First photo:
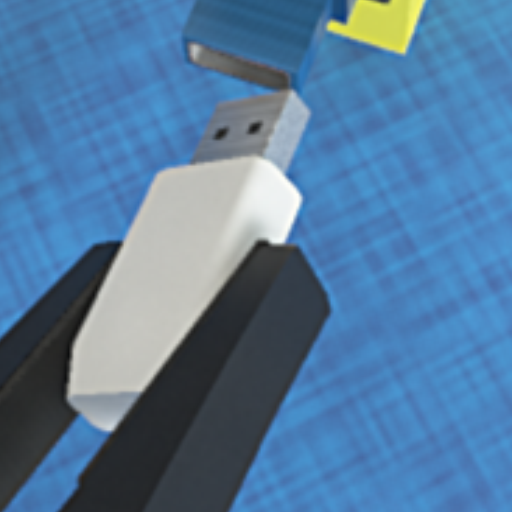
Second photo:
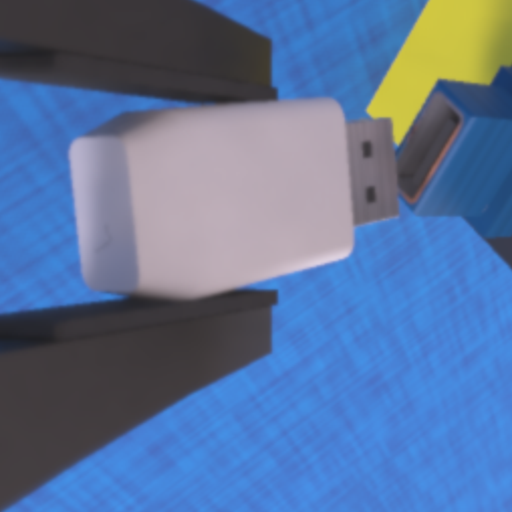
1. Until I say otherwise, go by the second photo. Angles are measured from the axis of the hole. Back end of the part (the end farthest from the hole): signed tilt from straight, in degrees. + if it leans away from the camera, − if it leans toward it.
-8.6°
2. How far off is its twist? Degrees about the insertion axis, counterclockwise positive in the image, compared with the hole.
+38.8
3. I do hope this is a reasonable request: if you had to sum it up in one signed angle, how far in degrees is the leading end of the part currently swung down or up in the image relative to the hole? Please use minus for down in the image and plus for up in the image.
+6.9°
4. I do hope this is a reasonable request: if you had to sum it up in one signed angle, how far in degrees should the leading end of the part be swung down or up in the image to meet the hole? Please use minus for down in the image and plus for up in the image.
-6.9°
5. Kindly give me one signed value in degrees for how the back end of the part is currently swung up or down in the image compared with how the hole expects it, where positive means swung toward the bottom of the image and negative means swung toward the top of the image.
+6.9°
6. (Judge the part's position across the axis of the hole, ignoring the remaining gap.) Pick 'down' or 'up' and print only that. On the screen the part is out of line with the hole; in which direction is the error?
down
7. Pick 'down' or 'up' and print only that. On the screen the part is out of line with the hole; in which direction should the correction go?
up
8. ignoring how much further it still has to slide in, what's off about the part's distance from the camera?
it's too far
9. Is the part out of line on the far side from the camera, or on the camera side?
On the far side from the camera, 3.9 mm.
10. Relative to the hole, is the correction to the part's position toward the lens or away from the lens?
Toward the lens
